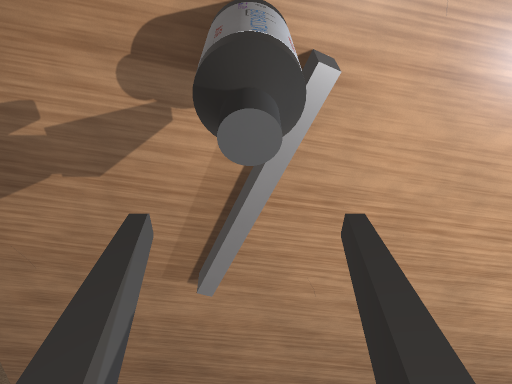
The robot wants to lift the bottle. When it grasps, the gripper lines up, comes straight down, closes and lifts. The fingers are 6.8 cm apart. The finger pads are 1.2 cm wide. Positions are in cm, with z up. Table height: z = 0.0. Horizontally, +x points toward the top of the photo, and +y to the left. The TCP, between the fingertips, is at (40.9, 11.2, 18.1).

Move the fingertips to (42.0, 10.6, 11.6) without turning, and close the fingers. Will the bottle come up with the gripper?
Yes

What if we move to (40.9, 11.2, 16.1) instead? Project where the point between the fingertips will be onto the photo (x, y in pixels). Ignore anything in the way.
(247, 189)

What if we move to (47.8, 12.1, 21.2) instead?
(191, 51)

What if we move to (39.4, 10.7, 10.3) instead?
(258, 147)

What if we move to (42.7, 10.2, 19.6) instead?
(281, 214)
